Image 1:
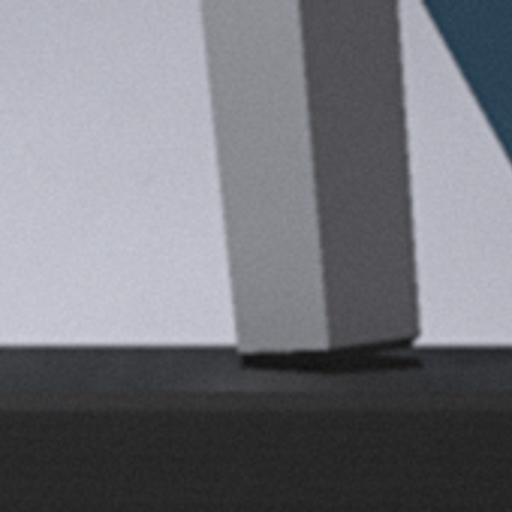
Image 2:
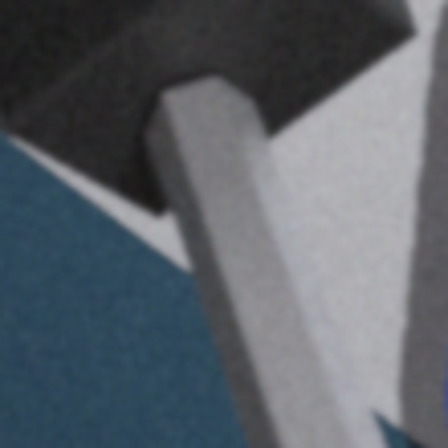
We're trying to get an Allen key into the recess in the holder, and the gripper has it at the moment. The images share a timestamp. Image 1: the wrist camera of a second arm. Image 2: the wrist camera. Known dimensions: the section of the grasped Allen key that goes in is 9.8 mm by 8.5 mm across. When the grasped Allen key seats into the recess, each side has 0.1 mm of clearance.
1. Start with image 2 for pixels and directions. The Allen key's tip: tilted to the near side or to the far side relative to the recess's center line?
Far side
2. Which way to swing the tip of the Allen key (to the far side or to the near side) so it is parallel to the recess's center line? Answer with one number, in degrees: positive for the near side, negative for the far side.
+3
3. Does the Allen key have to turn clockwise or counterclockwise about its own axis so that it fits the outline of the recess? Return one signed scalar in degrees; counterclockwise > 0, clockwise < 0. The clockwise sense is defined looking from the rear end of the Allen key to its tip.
+1
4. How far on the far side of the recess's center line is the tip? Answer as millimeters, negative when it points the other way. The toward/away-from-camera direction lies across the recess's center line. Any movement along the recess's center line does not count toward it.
+0.1
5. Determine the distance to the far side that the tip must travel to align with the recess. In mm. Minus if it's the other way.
-0.1
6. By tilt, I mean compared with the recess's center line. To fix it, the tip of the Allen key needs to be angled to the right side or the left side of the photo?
It needs to be angled to the right side.
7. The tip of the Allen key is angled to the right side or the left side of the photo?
It is angled to the left side.
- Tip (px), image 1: (330, 351)
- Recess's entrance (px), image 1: (330, 362)
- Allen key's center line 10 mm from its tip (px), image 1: (311, 125)
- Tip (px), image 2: (197, 112)
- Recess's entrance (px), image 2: (195, 108)
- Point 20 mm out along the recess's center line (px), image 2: (237, 287)
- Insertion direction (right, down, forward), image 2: [-0.19, -0.76, 0.62]
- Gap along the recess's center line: 0.5 mm
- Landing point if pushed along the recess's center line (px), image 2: (196, 108)
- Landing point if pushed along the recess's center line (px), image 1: (330, 362)
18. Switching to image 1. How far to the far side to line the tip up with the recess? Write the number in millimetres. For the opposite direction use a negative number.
-0.1
